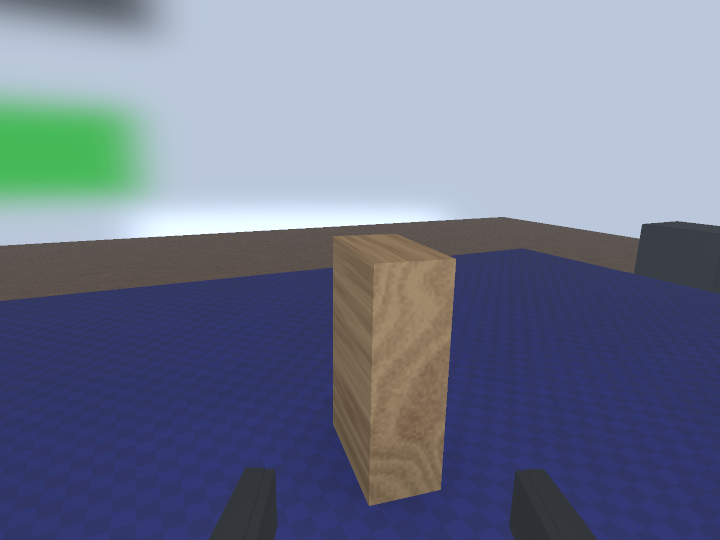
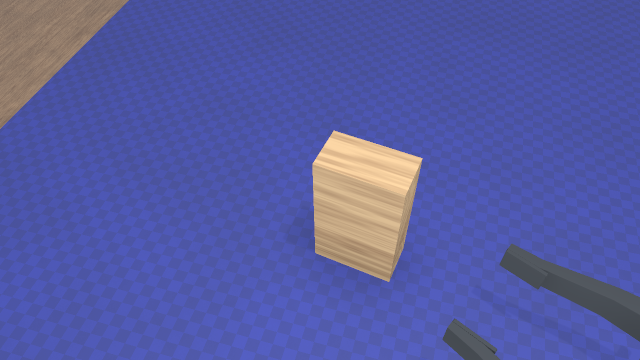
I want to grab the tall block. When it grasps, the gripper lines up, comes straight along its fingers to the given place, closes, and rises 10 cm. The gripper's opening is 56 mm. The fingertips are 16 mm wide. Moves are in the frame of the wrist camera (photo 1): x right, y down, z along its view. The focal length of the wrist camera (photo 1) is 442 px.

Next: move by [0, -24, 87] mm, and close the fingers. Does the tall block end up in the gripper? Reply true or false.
true

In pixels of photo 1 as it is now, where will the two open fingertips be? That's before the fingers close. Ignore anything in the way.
[313, 339] and [442, 341]

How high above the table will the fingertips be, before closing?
54 mm

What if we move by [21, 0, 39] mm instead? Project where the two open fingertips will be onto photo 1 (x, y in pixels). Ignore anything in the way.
[365, 435] and [536, 437]

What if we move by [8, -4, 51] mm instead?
[327, 411] and [485, 412]

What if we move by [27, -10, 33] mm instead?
[382, 410] and [560, 411]

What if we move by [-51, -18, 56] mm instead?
[165, 367] and [318, 369]
